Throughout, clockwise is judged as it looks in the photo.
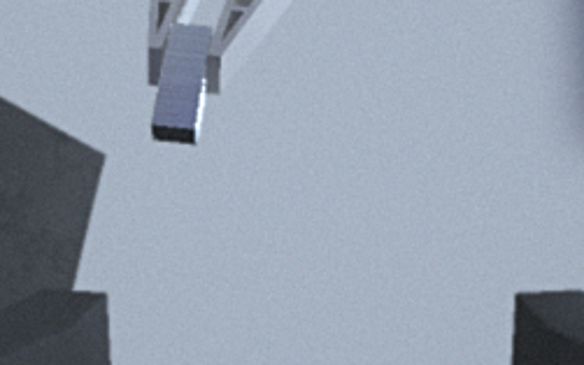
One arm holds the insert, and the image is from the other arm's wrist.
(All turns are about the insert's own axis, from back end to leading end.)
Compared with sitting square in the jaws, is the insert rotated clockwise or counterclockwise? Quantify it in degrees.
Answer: clockwise, 2 degrees
